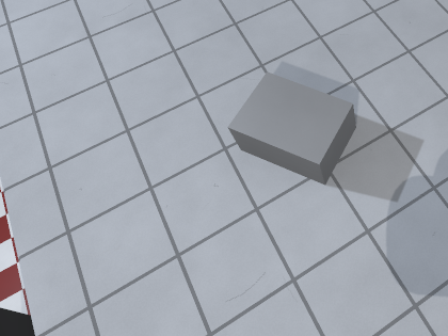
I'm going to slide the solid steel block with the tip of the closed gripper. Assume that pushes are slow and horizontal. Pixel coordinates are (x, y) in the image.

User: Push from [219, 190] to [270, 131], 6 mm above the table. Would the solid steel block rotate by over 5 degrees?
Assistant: Yes.
